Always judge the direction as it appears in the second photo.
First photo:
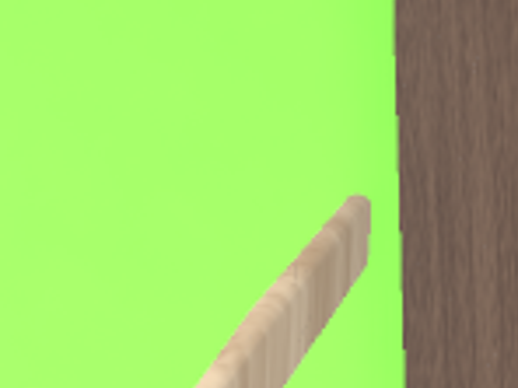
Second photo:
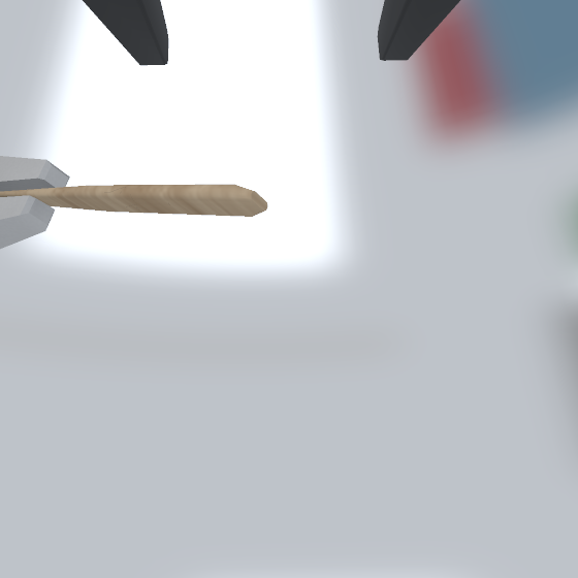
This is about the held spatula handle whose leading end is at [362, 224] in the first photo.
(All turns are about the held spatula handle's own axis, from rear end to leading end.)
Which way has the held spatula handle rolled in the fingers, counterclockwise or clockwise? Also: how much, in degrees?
counterclockwise, 4 degrees
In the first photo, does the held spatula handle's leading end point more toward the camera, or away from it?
away
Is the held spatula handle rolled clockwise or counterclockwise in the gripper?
counterclockwise
